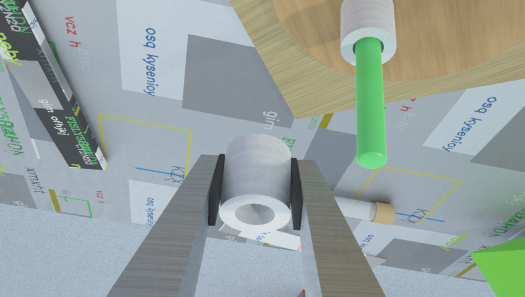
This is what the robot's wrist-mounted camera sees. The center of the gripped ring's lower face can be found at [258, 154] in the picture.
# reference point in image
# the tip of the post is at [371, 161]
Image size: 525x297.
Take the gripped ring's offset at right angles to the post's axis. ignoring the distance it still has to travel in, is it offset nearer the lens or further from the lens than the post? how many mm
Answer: nearer the lens, 4.6 mm
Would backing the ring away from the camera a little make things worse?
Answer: No
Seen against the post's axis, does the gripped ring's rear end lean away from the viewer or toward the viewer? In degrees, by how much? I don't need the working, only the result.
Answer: 5° toward
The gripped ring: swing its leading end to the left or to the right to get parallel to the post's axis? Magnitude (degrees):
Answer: 4° right
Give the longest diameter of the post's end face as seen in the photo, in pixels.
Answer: 26
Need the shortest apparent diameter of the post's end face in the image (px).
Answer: 14
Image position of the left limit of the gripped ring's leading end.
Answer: [225, 154]
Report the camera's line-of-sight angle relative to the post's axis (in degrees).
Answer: 57
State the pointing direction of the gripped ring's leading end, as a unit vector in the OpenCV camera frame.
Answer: [0.04, -0.77, 0.63]
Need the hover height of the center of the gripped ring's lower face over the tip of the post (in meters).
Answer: 0.0022
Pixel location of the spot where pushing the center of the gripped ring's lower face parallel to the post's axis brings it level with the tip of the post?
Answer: [258, 147]
